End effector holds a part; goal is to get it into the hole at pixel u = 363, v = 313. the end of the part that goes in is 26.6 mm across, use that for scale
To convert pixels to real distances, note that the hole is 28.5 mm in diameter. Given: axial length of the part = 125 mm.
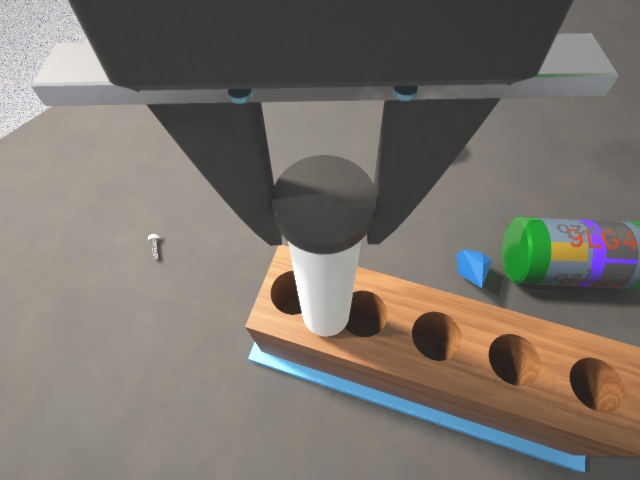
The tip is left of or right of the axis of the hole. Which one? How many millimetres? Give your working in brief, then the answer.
Tip at [326, 313], hole at [363, 313]
Gap along the axis ≈ 6.4 mm
Pushed straight in, it lands at [326, 316]
Its miss has a component of 36.5 px left
Scale that way ≈ 1.7 px/mm
Offset = 36.5 / 1.7 = 21.5 mm
Answer: 21.5 mm left
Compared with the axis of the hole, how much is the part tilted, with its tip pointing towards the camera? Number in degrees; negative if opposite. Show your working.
Tip at [326, 313]
50 mm back along its center line: [325, 283]
If it were straight, that would be at [325, 281]
The difference has a component of 1.5 px closer to the camera
At about 2.0 px/mm, that's 1.5 / 2.0 = 0.8 mm
Its rear end leans asin(0.8 / 50) = 1° that way, so its tip points farther from the camera
Answer: -1
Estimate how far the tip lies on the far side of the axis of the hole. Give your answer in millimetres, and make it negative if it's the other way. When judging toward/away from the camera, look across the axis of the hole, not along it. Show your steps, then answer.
Tip at [326, 313], hole at [363, 313]
Gap along the axis ≈ 6.4 mm
Pushed straight in, it lands at [326, 316]
Its miss has a component of 8.9 px closer to the camera
Scale that way ≈ 1.64 px/mm
Offset = 8.9 / 1.64 = 5.4 mm
Answer: -5.4
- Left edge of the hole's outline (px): [339, 309]
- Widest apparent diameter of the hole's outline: 49 px
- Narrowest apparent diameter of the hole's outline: 46 px
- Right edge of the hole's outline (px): [387, 316]
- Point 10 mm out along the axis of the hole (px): [364, 308]
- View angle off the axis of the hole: 18°
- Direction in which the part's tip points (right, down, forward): [0.02, 0.44, 0.90]
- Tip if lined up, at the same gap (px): [364, 309]
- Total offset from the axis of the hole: 22.2 mm
